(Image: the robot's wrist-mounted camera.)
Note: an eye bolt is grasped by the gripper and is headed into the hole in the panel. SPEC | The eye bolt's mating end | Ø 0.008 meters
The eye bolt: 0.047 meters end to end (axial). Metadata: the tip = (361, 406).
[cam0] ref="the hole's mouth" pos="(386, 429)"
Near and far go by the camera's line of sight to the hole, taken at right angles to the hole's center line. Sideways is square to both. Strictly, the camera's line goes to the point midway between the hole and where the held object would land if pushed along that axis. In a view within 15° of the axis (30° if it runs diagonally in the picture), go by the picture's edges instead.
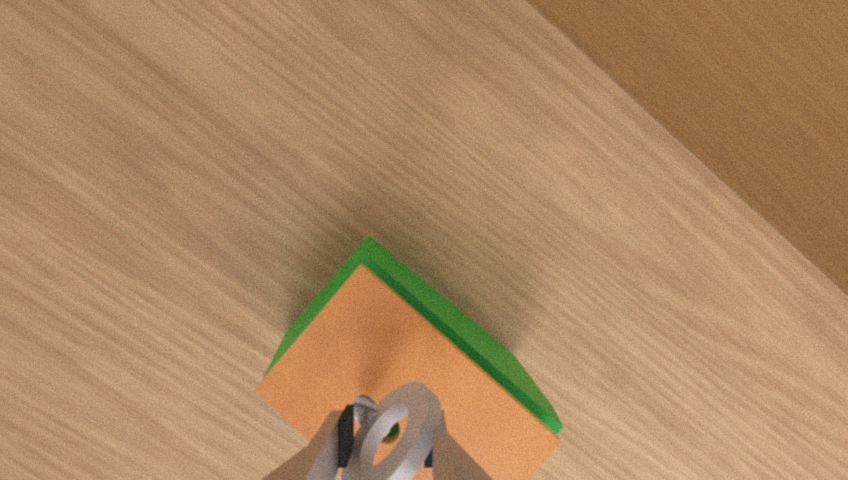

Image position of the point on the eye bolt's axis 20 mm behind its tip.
(379, 426)

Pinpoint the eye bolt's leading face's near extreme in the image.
(367, 395)

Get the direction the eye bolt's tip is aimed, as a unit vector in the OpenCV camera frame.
[-0.36, 0.02, 0.93]

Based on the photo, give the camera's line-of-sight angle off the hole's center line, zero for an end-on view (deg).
22°

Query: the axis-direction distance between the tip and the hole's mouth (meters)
0.0063 m

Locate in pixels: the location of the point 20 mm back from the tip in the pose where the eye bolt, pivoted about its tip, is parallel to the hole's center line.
(346, 428)

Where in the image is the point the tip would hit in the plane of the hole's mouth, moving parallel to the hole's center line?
(366, 400)

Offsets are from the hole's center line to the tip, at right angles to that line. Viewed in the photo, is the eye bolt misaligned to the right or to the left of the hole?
Left

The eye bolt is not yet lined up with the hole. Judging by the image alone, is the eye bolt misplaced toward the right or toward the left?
Toward the left

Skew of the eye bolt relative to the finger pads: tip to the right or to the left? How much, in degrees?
Left, 21°

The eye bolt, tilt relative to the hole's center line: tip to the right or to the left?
Left

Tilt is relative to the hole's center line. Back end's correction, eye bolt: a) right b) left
b

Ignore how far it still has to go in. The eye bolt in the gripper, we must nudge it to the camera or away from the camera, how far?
Away from the camera, 4.5 mm.

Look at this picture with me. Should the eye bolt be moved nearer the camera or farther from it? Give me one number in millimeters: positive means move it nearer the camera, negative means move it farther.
-4.5 mm

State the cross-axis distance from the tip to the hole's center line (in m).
0.0116 m
